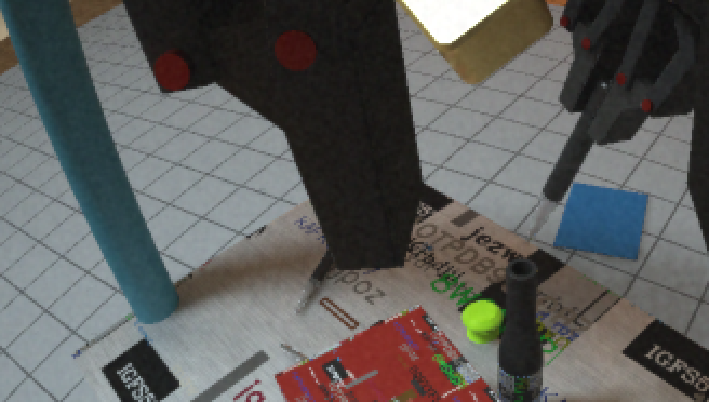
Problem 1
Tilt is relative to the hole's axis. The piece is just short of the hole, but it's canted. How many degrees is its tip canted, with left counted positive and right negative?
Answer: +19°

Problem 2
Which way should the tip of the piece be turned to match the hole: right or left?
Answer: Right

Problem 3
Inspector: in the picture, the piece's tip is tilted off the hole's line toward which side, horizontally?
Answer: Left

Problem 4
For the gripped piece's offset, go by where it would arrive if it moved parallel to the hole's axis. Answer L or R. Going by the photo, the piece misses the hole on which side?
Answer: R

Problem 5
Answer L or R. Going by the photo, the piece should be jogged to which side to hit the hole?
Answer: L

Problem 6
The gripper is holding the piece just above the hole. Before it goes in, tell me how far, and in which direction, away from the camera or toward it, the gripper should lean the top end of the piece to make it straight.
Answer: 8 degrees, away from the camera
